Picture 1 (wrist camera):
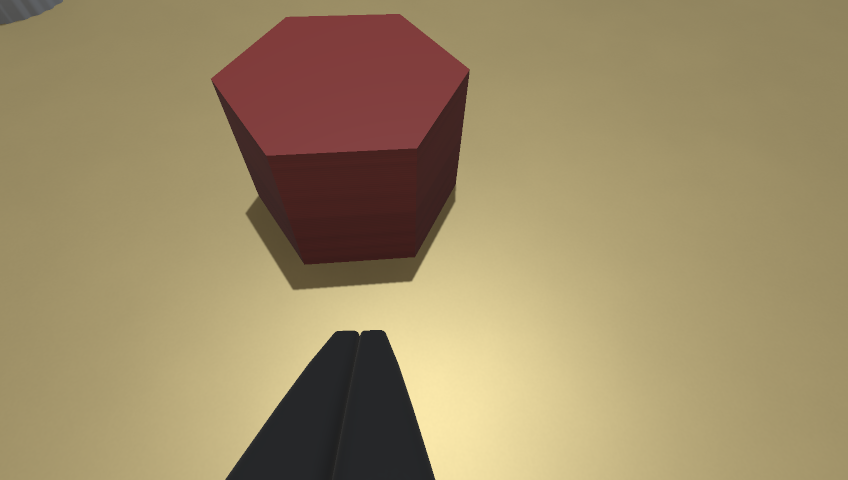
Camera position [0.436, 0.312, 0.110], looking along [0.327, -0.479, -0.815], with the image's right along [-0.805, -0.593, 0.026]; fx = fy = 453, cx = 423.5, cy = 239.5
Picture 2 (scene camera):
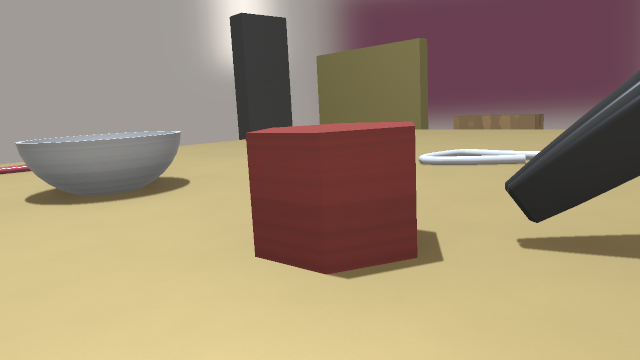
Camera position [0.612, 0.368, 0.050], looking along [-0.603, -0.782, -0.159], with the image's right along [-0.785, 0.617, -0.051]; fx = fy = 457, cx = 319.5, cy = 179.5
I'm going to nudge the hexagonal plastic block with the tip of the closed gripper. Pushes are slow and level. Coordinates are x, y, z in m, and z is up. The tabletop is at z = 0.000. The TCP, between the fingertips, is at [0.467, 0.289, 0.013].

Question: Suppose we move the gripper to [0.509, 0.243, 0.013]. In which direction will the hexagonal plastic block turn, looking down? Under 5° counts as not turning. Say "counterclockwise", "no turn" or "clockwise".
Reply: no turn

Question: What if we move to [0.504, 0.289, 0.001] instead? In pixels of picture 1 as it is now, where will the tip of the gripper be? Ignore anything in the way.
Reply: [258, 291]

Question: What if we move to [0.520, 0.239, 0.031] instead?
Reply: [330, 84]

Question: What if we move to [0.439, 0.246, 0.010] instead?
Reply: [561, 294]

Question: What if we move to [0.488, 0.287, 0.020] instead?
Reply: [293, 286]
